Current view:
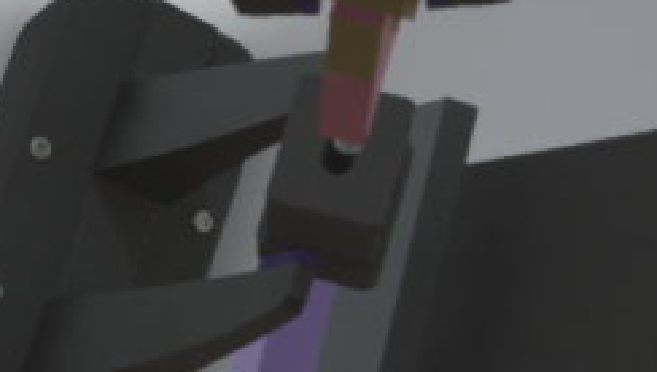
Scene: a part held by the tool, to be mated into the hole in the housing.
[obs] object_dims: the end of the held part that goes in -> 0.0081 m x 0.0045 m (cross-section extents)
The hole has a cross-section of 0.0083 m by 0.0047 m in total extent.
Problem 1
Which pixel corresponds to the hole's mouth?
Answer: (340, 148)
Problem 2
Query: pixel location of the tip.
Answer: (352, 128)
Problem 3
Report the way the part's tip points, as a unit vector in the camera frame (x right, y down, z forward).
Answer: [0.02, 0.21, 0.98]
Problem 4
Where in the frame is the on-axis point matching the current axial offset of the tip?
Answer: (346, 103)
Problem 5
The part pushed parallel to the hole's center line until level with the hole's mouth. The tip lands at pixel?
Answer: (347, 172)
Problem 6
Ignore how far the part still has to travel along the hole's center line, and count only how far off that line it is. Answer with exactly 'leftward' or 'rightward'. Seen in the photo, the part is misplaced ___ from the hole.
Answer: rightward
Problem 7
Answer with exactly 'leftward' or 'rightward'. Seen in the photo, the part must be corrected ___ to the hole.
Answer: leftward
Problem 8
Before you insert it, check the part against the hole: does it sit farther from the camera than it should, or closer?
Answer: Closer
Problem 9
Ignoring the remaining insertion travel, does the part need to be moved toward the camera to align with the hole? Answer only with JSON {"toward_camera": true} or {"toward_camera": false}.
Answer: {"toward_camera": false}
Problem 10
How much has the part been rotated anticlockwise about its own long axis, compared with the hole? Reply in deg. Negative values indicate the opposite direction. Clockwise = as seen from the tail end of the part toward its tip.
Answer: 0
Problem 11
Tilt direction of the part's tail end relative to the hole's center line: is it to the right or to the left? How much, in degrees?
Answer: 0°
